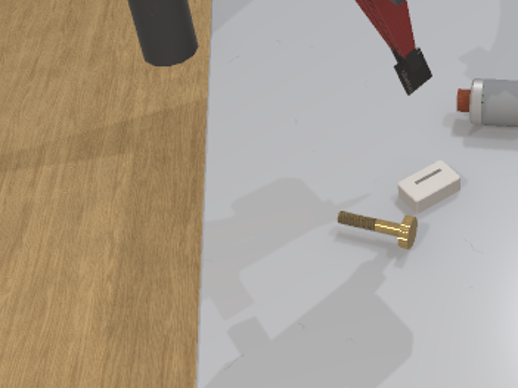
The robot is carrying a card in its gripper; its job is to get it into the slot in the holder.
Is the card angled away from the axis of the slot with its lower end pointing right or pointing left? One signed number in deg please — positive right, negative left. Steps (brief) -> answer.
Lower end at (420, 85)
10 mm back along its center line: (416, 76)
If it were straight, that would be at (419, 74)
The difference has a component of 3.7 px left
At about 1.35 px/mm, that's 3.7 / 1.35 = 2.7 mm
Its rear end leans asin(2.7 / 10) = 16° that way, so its lower end points right
So: 16
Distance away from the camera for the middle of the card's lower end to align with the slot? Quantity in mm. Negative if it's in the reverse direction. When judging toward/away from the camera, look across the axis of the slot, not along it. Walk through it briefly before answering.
Lower end at (420, 85), slot at (428, 176)
Gap along the axis ≈ 83.6 mm
Pushed straight in, it lands at (424, 167)
Its miss has a component of 8.6 px away from the camera
Scale that way ≈ 0.87 px/mm
Offset = 8.6 / 0.87 = 9.9 mm
So: -9.9
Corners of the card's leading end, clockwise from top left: (407, 94), (431, 75), (432, 76), (408, 96)
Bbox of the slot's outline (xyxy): [414, 168, 442, 184]
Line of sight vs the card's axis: 46 deg
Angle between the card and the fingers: 0 deg
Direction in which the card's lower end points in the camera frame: [0.33, 0.68, 0.66]
